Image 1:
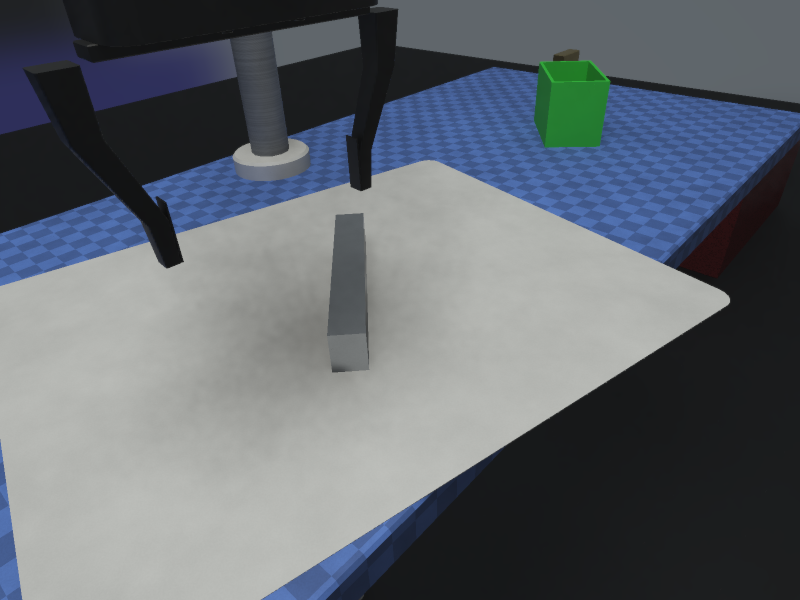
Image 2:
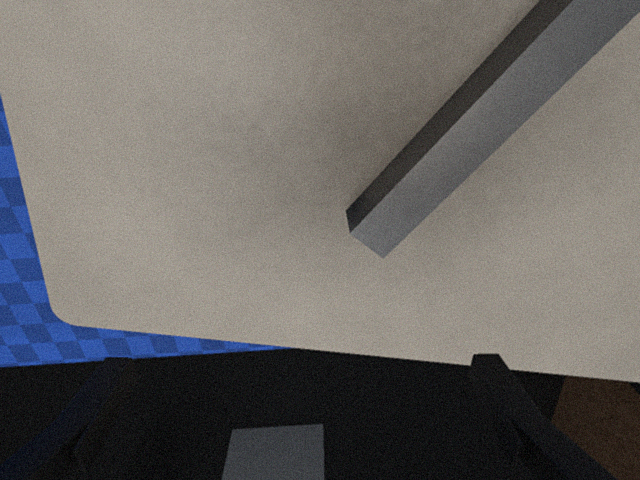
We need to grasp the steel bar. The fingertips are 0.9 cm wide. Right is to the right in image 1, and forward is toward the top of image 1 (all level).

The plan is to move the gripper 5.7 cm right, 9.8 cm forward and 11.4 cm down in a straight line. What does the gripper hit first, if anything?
The steel bar
